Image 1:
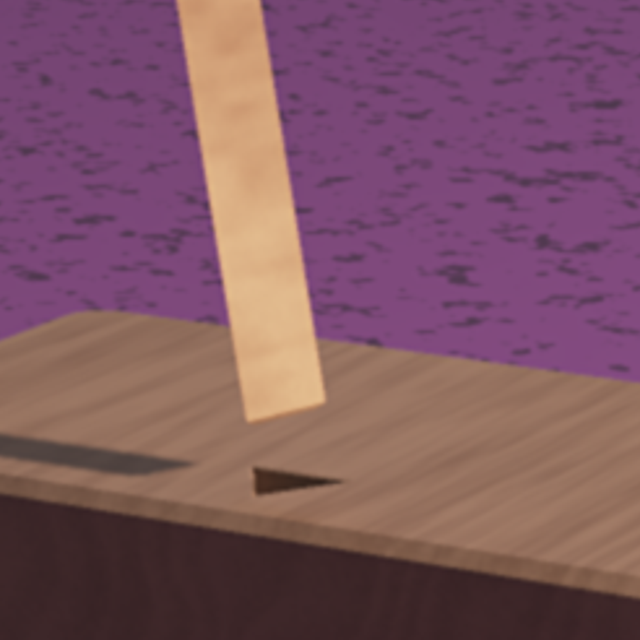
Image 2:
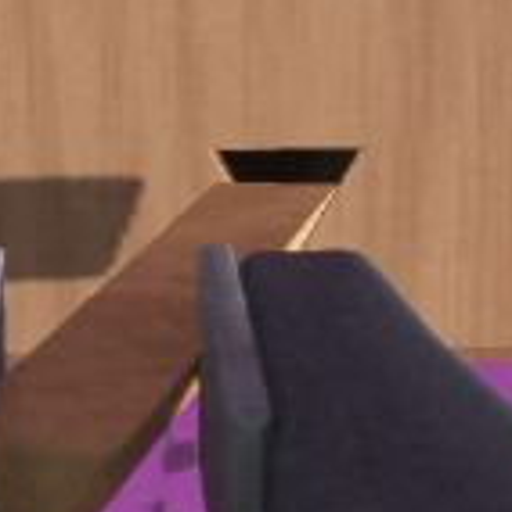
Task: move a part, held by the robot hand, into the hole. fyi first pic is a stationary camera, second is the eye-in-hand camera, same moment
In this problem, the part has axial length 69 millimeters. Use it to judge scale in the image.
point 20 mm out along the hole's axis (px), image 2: (307, 243)
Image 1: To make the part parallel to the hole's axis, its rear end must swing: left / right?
right
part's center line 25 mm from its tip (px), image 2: (213, 290)
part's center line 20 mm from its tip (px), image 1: (234, 175)
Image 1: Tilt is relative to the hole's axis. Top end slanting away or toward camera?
away
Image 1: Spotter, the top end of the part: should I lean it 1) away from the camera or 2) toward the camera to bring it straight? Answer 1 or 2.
2
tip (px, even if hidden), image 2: (277, 217)
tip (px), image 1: (273, 415)
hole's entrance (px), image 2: (285, 191)
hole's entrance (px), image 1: (286, 480)
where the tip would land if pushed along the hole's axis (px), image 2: (272, 203)
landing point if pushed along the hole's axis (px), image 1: (272, 481)
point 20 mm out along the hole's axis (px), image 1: (289, 242)
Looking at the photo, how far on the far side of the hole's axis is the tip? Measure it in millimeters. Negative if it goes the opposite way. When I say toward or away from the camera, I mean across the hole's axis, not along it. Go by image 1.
-0.3
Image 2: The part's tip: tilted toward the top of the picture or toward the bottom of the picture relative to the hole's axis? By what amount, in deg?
0°
